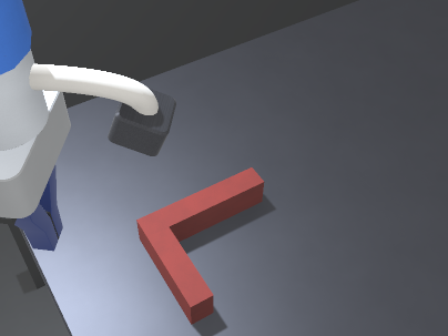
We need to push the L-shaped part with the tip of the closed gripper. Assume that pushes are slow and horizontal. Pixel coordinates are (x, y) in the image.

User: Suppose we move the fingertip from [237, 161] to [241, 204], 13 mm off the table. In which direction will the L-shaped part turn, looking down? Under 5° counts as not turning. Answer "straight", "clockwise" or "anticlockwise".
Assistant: clockwise
